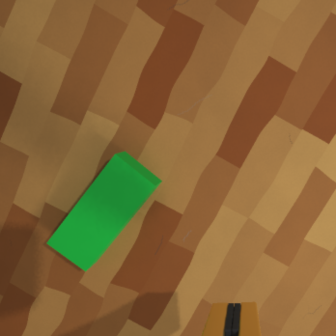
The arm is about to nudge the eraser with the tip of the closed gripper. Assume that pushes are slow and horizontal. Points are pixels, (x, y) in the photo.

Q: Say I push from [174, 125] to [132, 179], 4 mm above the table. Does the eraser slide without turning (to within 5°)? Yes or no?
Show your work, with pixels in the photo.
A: In the photo, it goes mostly down.
The center of mass is at [105, 211].
The push's line passes through the center of mass.
Pushing down, through the center of mass, slides it with almost no turn.
Answer: Yes
